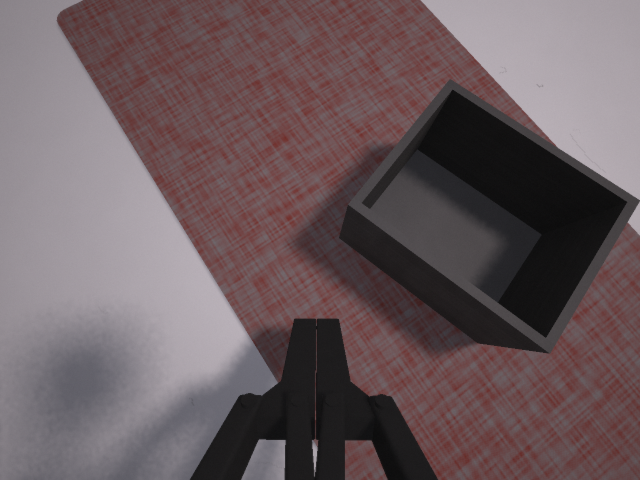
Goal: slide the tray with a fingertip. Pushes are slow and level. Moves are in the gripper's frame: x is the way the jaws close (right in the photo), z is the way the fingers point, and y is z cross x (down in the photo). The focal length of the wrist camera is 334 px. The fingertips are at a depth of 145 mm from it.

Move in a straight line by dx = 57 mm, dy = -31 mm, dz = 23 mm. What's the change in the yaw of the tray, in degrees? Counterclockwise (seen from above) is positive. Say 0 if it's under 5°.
0
